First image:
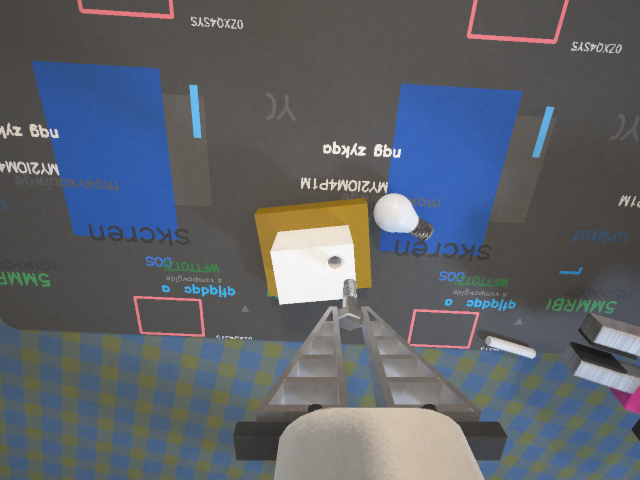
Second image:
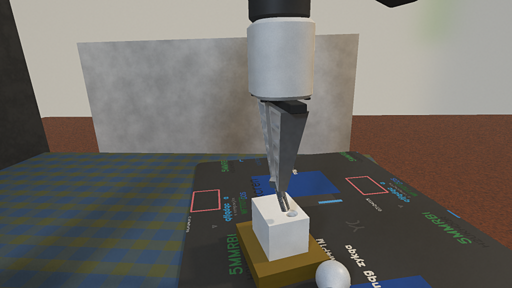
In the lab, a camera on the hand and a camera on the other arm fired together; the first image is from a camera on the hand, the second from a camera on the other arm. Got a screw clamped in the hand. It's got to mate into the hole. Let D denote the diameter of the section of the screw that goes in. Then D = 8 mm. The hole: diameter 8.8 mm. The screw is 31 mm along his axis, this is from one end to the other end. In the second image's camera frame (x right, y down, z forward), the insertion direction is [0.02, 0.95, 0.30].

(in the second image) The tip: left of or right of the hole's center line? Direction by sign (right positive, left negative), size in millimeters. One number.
-4.7

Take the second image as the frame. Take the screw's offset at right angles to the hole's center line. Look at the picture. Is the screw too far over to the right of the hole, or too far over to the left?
left

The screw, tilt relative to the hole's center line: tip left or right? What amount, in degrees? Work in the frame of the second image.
15.3 degrees right

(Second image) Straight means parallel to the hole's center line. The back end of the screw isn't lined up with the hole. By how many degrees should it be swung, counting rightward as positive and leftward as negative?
+15.3°

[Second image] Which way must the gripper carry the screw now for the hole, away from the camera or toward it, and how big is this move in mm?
Away from the camera, 10.8 mm.

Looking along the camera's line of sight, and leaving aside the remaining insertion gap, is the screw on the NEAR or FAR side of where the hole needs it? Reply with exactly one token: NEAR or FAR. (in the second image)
NEAR

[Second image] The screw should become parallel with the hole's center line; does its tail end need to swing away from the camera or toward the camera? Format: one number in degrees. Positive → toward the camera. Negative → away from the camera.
0.2

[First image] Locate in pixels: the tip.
(349, 282)

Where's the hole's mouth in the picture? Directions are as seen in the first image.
(334, 263)

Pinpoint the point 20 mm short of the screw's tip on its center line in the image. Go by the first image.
(349, 307)

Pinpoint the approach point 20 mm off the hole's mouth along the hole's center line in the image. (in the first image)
(336, 279)

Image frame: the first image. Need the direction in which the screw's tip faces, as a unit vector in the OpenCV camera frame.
[0.09, -0.58, 0.81]

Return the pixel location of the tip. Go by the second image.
(285, 209)

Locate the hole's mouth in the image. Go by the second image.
(290, 213)

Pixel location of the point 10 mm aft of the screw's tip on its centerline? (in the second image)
(282, 199)

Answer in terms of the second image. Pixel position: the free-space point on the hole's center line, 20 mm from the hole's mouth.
(291, 193)

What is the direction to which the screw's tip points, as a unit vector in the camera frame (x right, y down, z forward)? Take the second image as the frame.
[0.28, 0.92, 0.26]

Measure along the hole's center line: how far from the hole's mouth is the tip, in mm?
9.9 mm

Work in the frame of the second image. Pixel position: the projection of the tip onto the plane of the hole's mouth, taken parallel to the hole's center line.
(285, 219)

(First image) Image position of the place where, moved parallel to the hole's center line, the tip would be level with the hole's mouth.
(348, 275)

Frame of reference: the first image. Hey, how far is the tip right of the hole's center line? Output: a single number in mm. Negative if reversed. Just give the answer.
7.4

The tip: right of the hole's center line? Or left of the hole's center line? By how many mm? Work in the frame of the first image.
7.4 mm right
